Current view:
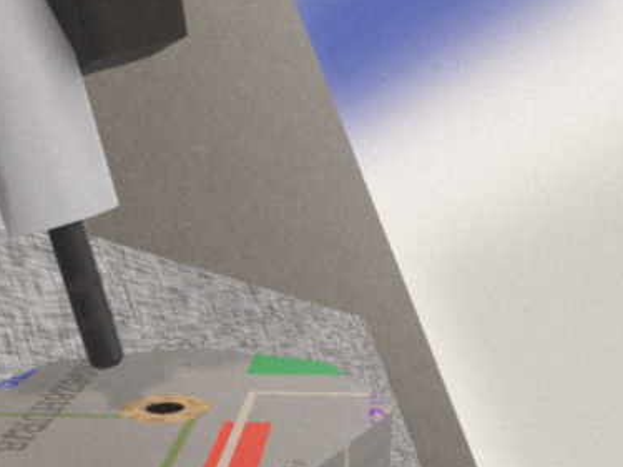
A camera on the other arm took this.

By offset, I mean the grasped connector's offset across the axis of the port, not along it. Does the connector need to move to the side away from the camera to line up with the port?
Yes

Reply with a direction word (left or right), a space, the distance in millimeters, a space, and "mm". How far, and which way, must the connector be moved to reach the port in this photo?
right 5 mm

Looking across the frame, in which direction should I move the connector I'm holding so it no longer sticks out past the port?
To the right.

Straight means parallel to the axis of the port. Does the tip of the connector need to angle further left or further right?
Further left

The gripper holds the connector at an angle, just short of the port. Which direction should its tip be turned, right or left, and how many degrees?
Left, 12.7 degrees
